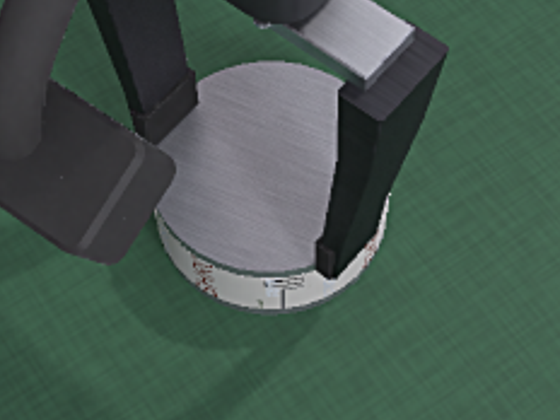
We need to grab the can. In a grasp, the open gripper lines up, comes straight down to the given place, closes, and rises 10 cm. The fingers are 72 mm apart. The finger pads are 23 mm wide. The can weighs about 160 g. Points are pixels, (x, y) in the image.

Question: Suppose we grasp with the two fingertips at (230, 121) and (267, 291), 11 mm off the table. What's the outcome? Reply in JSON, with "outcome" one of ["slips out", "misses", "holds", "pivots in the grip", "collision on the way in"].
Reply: {"outcome": "collision on the way in"}
